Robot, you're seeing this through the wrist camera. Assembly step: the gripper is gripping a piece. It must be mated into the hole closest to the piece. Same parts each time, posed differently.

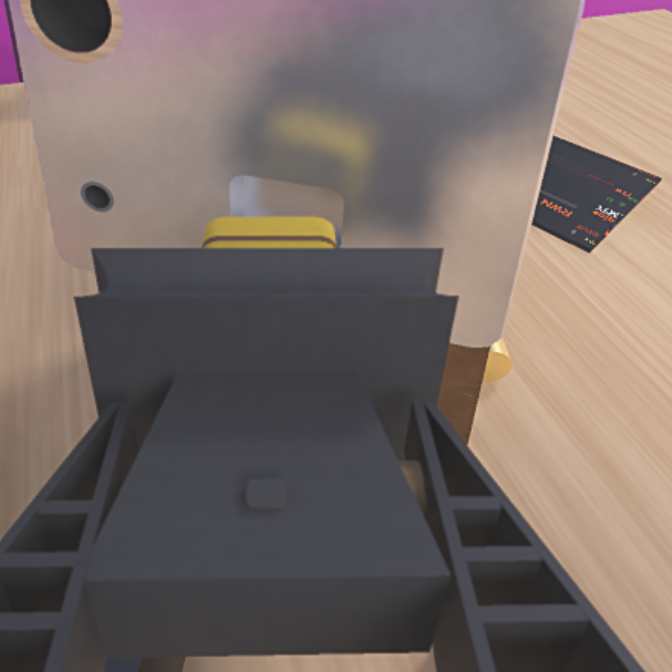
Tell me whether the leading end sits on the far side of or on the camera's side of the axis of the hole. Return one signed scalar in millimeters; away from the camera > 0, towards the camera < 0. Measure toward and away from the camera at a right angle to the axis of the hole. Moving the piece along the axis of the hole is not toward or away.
-3
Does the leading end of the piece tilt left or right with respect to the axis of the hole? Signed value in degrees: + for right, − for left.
-15
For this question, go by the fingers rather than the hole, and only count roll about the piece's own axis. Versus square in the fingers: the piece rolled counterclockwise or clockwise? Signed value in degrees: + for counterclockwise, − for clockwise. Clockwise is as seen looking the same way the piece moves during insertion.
0
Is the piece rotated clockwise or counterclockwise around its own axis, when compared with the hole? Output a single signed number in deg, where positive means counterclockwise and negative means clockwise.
0
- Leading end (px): [269, 263]
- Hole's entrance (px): [285, 229]

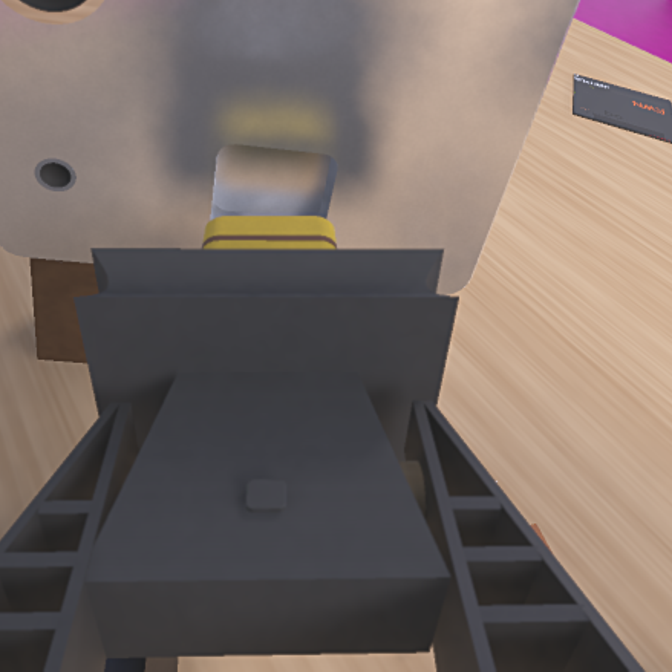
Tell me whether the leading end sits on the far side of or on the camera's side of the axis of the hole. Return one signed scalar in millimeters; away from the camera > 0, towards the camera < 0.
5
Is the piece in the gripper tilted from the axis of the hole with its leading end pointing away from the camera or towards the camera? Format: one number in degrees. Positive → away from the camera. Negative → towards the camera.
0
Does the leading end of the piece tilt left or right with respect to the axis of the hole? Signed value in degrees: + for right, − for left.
0
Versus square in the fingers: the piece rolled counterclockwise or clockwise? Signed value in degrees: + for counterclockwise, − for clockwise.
0
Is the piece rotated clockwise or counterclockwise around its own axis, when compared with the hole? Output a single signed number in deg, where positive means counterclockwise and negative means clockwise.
7
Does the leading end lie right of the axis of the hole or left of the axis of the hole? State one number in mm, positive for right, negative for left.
0
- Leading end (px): [269, 262]
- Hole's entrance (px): [272, 197]
